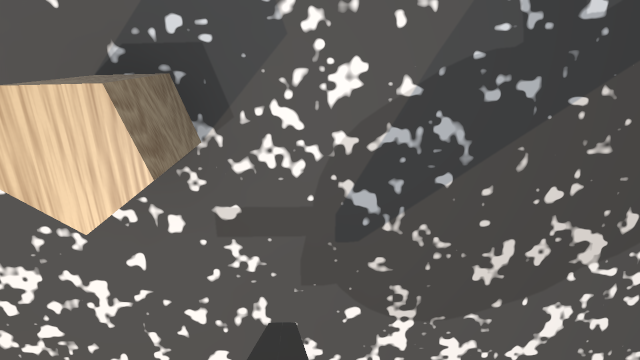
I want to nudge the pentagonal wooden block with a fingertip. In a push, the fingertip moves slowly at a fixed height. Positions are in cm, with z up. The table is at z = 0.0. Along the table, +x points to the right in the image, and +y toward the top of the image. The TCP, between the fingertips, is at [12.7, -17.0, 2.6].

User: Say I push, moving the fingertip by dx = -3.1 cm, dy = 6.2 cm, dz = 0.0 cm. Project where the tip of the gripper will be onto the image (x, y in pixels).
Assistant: [151, 138]

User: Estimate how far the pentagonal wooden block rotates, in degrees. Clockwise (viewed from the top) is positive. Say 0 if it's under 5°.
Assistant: -33
